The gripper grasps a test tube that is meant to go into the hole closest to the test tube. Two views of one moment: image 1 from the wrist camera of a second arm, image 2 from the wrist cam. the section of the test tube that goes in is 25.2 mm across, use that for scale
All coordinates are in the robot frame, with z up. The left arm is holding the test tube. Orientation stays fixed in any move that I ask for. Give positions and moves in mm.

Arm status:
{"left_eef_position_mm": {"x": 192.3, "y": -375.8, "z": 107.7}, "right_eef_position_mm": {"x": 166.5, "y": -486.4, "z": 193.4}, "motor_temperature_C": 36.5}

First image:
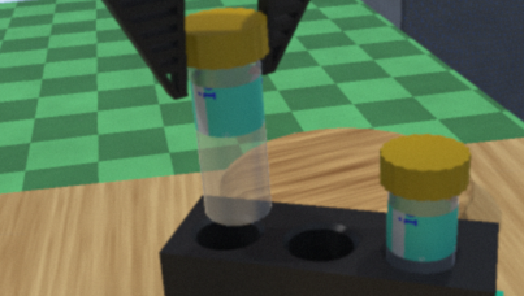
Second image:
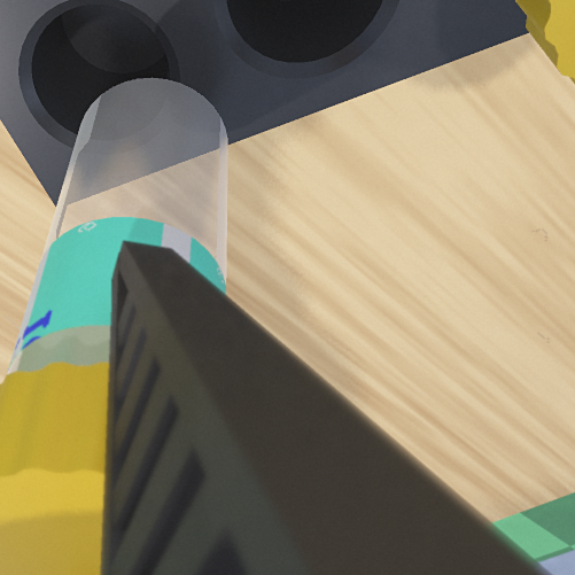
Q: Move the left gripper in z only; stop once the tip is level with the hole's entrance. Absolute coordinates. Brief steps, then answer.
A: Now at {"x": 192.3, "y": -375.8, "z": 107.7}
Move by {"x": 0.0, "y": 0.0, "z": -15.3}
x: 192.3 + 0.0 = 192.3
y: -375.8 + 0.0 = -375.8
z: 107.7 - 15.3 = 92.4
Answer: {"x": 192.3, "y": -375.8, "z": 92.4}
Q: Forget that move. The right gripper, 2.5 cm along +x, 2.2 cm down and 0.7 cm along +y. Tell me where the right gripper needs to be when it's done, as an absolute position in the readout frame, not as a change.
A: {"x": 191.5, "y": -479.4, "z": 171.4}
